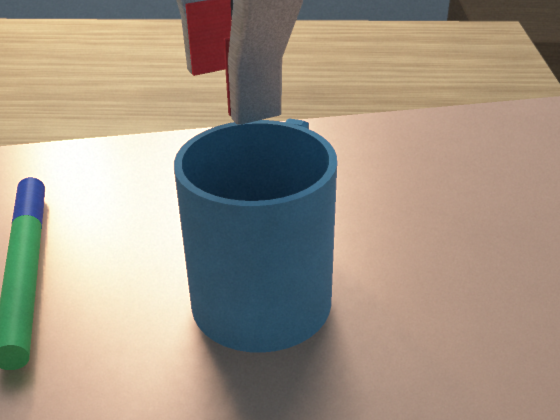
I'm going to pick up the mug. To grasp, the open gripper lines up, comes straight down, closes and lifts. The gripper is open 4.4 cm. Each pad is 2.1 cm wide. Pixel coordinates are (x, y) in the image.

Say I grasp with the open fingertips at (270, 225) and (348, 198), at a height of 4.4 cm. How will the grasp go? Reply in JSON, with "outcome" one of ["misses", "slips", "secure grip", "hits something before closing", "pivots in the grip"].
{"outcome": "secure grip"}
